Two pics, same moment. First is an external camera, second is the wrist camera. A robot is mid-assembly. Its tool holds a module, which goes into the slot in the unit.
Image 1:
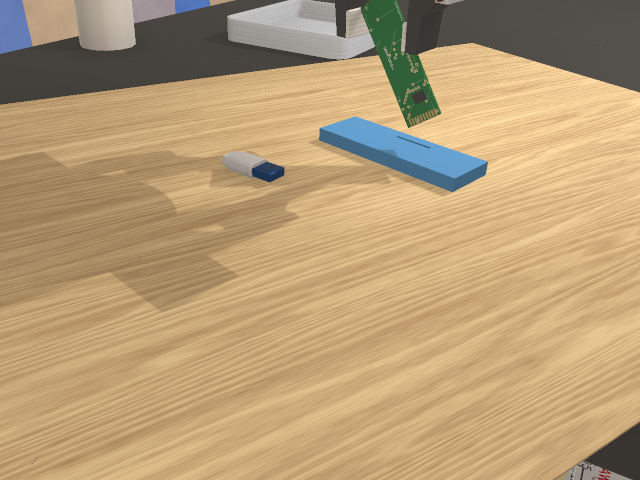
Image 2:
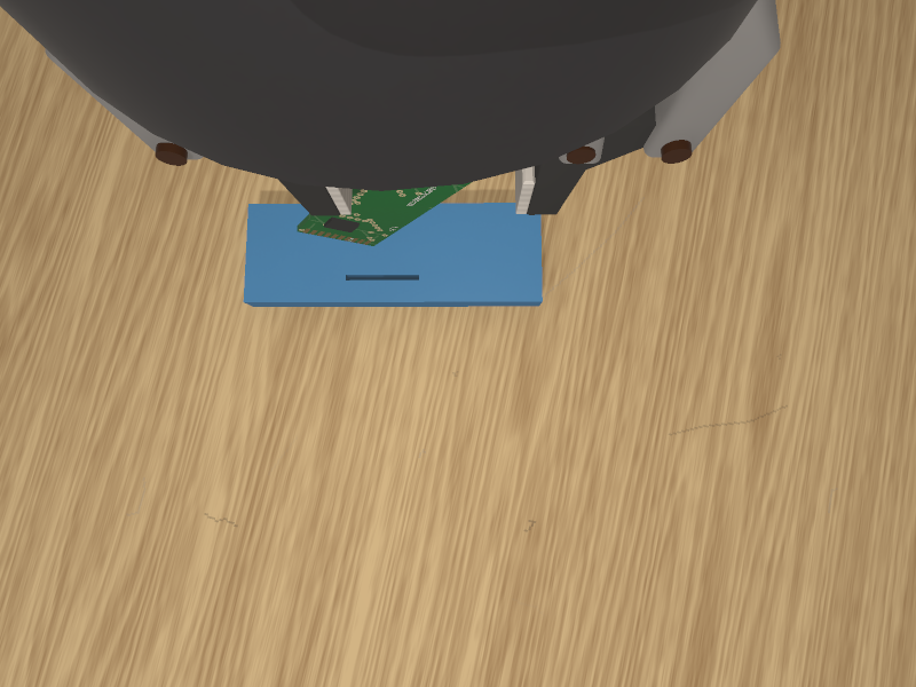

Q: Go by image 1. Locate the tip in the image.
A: (424, 121)
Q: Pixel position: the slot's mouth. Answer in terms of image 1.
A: (413, 142)
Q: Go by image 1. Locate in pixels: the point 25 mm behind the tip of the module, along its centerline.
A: (407, 77)
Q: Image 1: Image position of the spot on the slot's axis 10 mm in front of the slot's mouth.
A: (415, 125)
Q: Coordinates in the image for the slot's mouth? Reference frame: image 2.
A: (382, 277)
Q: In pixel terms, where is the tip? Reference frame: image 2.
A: (336, 236)
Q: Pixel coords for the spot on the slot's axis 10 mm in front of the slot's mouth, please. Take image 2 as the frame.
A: (377, 269)
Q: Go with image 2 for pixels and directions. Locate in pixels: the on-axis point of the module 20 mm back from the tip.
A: (365, 214)
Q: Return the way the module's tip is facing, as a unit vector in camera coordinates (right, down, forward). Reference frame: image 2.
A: [-0.55, 0.13, 0.82]
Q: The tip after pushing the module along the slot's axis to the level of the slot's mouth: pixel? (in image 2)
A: (349, 254)
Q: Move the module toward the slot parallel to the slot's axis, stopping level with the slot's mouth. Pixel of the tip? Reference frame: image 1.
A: (420, 150)
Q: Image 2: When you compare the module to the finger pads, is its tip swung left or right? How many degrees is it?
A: 34 degrees left
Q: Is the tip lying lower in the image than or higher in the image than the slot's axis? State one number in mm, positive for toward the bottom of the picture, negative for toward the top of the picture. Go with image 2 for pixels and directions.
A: -8
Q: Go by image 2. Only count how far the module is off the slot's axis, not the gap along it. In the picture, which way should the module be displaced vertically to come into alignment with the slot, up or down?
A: Down
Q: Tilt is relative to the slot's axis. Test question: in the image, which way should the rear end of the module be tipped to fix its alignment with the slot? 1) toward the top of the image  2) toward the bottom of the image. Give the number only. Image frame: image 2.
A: 2
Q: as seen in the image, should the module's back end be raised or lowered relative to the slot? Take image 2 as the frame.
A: it should be lowered.
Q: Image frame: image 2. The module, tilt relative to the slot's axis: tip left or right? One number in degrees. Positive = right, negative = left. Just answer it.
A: -34
